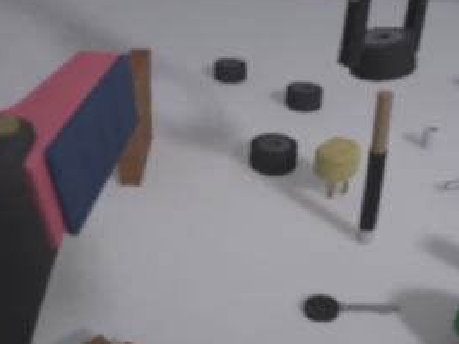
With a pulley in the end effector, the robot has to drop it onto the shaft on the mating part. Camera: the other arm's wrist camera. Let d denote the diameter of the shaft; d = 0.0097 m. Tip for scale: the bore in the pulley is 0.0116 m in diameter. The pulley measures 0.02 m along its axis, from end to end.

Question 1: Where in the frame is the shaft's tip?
x=385, y=93
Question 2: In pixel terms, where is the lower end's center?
x=383, y=69
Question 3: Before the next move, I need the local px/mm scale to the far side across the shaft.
0.6
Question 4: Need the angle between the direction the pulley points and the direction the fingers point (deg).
14°
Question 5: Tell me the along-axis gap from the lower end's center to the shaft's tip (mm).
13.3 mm
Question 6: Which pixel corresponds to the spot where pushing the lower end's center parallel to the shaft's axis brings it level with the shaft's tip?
x=380, y=91
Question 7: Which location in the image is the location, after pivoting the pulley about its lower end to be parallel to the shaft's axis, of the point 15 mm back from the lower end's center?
x=385, y=44
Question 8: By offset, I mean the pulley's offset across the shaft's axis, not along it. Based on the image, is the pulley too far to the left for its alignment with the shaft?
Yes
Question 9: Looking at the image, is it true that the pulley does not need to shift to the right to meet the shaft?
No
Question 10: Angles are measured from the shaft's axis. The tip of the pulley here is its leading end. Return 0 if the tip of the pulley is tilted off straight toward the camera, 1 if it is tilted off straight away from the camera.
1
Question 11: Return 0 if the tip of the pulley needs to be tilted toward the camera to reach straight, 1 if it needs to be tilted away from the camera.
0
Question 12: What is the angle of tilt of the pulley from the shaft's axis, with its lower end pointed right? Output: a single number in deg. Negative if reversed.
9
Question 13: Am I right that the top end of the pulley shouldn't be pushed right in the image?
No
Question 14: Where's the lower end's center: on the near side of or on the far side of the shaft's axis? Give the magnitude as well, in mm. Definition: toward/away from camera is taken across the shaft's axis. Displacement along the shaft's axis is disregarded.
Hard to tell from this view: somewhere between 0.0 mm and 12.0 mm to the far side. I'd look again from closer, or from another side.
